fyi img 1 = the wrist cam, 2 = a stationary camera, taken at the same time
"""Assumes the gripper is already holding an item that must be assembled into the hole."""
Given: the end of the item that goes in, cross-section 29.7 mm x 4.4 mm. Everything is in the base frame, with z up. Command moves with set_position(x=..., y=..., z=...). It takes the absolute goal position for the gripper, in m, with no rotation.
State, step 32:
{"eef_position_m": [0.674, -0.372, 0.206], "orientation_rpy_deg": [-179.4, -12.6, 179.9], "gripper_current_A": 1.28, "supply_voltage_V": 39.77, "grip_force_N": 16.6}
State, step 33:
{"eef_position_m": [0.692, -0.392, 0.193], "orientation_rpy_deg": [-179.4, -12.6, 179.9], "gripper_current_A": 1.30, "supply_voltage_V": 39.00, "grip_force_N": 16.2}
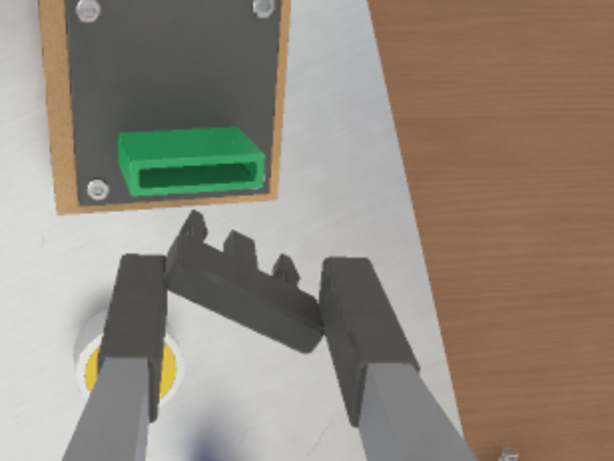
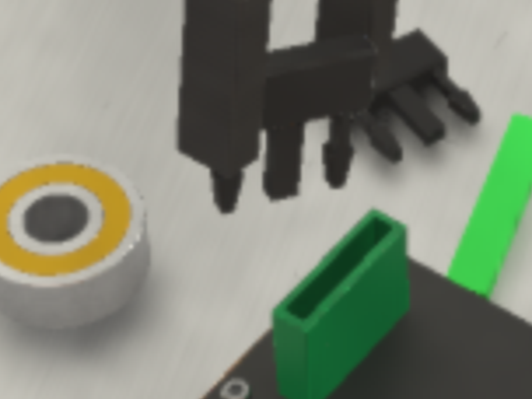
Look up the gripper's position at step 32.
[0.674, -0.372, 0.206]

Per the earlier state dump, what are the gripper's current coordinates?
[0.692, -0.392, 0.193]

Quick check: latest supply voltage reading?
39.00 V
